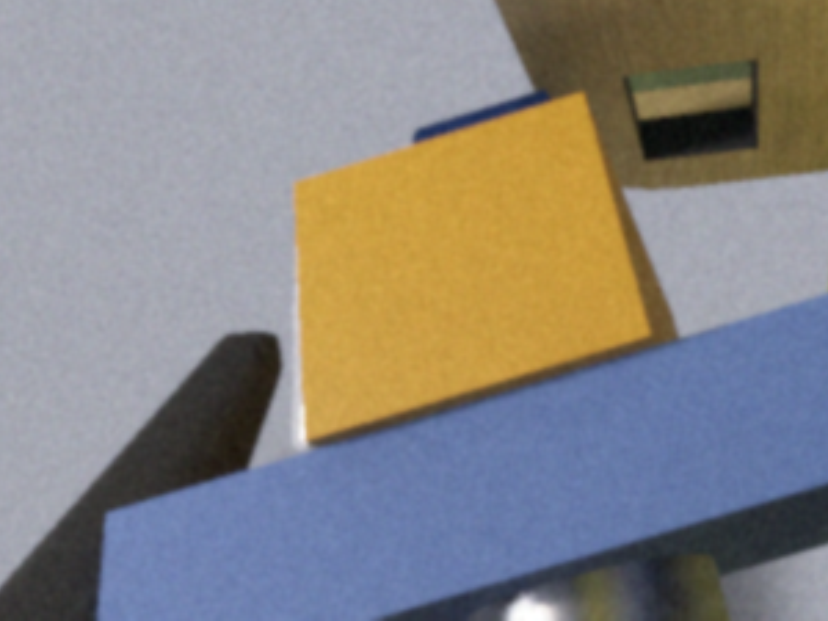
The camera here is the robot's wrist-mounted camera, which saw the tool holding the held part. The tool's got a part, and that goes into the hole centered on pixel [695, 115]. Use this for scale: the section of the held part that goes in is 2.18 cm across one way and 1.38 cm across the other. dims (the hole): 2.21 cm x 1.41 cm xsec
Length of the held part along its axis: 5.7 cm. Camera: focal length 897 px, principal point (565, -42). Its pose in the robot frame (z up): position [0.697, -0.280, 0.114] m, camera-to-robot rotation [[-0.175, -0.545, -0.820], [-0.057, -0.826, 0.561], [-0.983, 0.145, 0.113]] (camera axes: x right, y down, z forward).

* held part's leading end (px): (507, 152)
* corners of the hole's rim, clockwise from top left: (621, 76), (758, 58), (759, 148), (644, 162)
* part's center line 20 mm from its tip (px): (546, 344)
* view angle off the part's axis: 63°
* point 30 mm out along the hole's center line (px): (739, 407)
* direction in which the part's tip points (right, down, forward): [-0.22, -0.75, 0.62]
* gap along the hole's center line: 5 mm
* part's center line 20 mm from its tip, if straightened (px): (509, 352)
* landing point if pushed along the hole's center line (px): (507, 112)
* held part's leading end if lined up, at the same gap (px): (701, 154)
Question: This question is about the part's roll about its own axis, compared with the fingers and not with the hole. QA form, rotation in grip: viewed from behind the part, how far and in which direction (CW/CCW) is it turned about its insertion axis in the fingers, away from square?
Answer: 12° CCW
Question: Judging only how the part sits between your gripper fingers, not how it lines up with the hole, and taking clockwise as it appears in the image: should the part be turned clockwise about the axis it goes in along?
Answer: Yes
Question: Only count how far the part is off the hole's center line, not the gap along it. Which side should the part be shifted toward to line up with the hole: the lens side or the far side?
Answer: the far side
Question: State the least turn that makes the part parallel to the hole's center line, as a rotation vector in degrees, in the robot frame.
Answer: [-10, 0, -1]
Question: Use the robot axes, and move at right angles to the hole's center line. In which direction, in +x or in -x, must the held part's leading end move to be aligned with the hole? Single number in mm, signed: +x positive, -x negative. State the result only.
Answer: -6
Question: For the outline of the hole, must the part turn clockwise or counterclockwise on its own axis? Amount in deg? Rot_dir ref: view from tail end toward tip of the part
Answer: 2° clockwise
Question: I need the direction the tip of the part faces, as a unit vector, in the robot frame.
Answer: [-0.06, 0.98, 0.18]
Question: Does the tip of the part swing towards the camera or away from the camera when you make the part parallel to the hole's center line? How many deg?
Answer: 2° towards
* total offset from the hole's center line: 21 mm
